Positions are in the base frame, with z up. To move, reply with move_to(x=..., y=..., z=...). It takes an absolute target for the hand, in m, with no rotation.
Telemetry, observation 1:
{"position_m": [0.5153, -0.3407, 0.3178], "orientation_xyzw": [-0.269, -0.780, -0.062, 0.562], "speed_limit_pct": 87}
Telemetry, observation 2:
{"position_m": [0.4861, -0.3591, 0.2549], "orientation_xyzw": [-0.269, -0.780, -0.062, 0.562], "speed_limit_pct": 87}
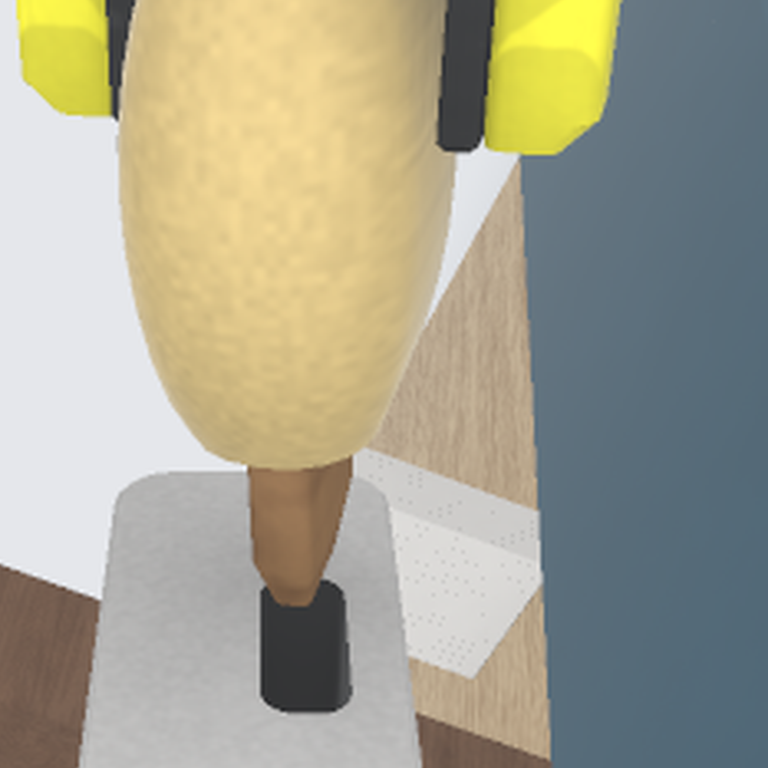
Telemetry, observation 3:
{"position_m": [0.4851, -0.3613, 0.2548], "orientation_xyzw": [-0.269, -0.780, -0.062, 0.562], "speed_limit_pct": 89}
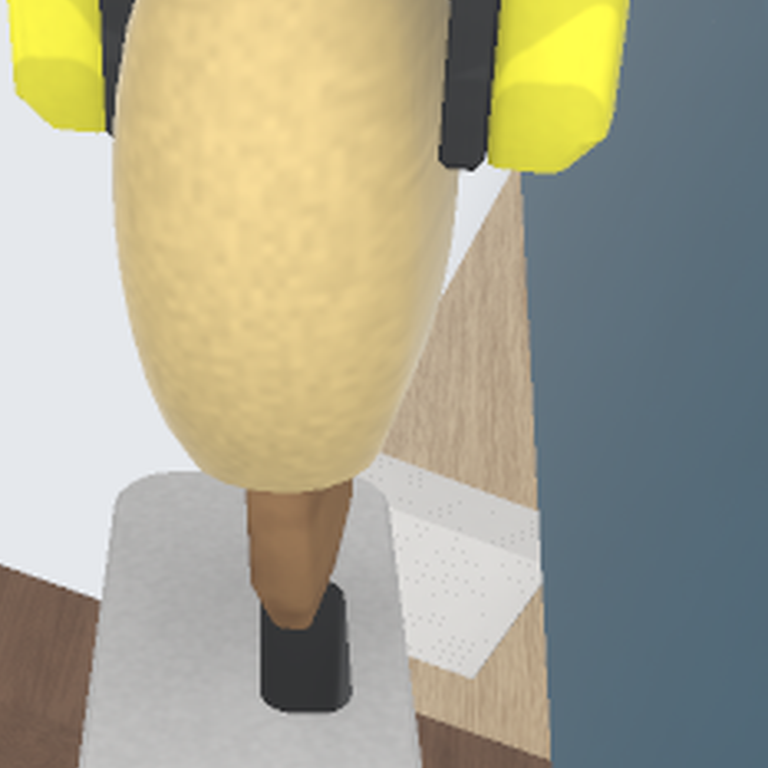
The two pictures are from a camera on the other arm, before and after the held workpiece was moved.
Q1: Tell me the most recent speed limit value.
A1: 89%
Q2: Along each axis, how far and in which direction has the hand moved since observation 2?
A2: [-0.0010, -0.0022, -0.0001]
